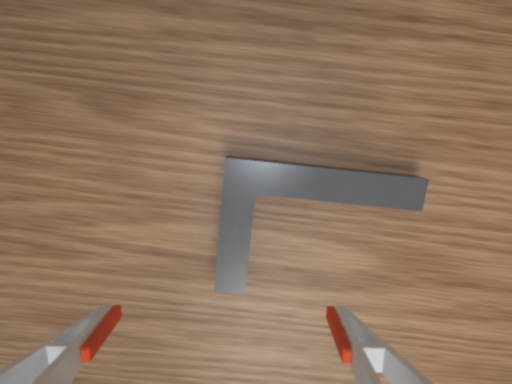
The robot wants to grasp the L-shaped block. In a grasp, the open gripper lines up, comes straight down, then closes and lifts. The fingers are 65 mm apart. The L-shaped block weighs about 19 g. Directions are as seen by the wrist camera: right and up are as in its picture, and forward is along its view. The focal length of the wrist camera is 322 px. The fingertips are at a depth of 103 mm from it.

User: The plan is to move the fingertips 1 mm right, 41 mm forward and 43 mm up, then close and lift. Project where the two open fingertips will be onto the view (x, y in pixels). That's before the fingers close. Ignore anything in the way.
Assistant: (161, 180) and (307, 181)

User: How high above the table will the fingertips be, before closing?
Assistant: 5 mm

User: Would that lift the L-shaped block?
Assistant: No

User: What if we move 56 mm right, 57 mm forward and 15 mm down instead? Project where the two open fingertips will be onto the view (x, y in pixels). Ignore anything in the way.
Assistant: (283, 297) and (414, 298)

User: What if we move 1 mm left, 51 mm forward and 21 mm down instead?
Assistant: (164, 314) and (300, 314)
